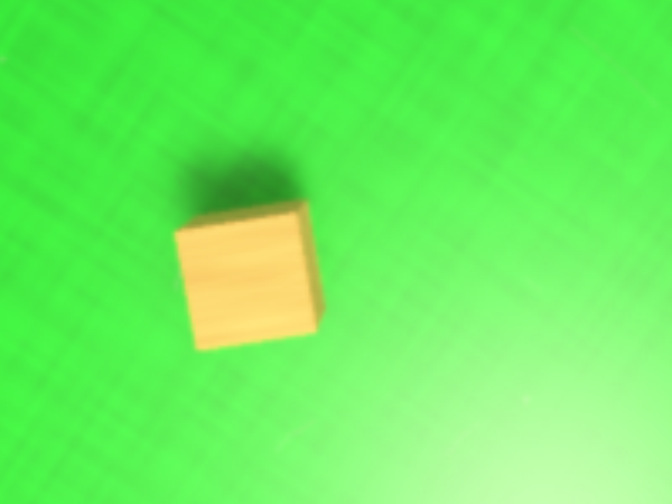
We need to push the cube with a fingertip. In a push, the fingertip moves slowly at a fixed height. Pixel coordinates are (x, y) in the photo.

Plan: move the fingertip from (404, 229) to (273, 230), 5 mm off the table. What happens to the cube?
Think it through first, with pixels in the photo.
In the photo, it goes mostly left.
The center of mass is at (254, 271). Projected to the push's height, it's at (258, 266).
The push's line passes above the center of mass.
Pushing left, above the center of mass, turns it counterclockwise.
Answer: It slides, and turns counterclockwise by about 45° (seen from above).
